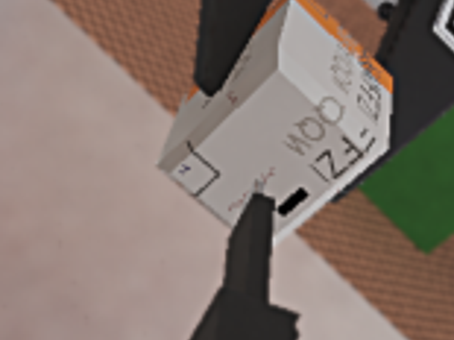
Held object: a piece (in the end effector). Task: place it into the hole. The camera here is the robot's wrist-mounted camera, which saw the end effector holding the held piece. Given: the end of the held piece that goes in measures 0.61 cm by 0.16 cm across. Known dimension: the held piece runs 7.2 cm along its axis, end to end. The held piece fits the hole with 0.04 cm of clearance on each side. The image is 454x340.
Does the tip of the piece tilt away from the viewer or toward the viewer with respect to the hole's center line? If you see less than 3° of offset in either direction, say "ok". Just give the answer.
Toward
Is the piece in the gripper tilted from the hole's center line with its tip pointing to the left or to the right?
Left
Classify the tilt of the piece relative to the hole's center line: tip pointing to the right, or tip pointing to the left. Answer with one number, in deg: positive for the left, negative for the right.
6
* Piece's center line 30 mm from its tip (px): [240, 335]
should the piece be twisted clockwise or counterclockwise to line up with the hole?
clockwise
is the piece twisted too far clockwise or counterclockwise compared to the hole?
counterclockwise
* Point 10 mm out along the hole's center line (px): [286, 232]
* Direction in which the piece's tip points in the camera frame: [0.01, -0.75, 0.67]
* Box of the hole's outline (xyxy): [274, 186, 310, 217]
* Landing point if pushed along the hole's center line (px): [268, 133]
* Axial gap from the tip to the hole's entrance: 20.1 mm
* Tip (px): [253, 193]
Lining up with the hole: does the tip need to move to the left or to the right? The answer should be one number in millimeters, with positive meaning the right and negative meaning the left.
6.6
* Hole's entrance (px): [292, 202]
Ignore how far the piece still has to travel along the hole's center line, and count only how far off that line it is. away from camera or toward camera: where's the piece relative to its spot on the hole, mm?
toward camera, 11.9 mm
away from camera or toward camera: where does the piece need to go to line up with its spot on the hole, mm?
away from camera, 11.9 mm
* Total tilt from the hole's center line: 11°
